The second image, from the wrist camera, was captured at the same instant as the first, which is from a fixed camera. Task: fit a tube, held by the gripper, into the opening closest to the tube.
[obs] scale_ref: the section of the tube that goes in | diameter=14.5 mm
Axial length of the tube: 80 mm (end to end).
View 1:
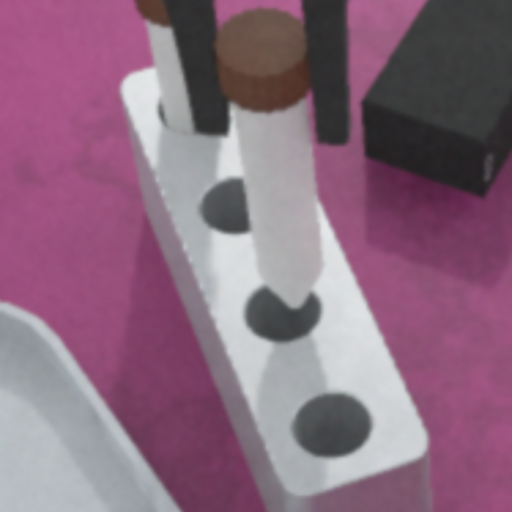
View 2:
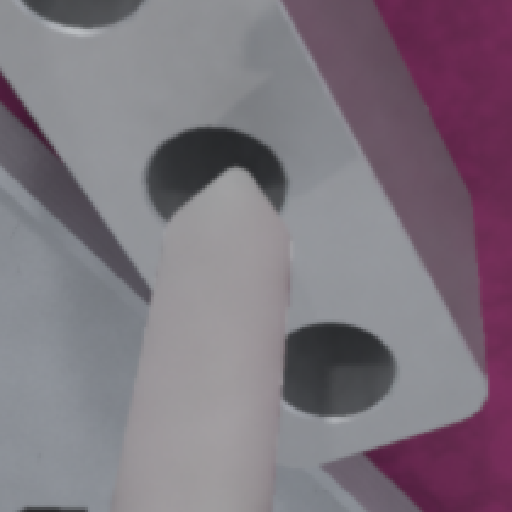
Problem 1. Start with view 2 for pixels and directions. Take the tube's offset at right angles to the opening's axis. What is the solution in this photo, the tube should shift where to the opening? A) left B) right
A

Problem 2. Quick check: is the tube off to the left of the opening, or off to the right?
It's off to the right.

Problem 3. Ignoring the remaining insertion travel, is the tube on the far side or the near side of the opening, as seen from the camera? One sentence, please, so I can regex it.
It is on the near side.

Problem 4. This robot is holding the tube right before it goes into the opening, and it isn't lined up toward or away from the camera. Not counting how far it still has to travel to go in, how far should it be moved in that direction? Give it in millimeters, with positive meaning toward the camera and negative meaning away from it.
-2.3 mm

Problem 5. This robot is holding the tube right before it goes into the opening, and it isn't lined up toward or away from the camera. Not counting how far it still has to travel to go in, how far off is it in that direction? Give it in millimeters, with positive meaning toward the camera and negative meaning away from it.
+2.3 mm
